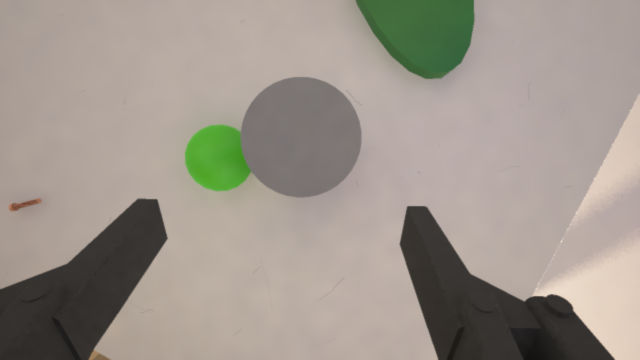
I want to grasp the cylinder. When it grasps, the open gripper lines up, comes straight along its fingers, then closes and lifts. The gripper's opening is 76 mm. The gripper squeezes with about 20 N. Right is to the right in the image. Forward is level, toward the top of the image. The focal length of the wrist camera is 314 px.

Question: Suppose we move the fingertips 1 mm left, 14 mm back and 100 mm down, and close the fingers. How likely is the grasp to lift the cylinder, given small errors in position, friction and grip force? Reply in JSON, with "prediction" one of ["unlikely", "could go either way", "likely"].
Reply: {"prediction": "unlikely"}

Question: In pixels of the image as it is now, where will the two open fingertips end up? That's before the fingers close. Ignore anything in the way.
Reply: [237, 224] and [357, 227]

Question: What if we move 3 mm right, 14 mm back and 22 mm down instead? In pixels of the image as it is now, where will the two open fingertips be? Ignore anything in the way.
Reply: [199, 250] and [395, 255]

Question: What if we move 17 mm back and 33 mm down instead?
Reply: [201, 251] and [381, 256]
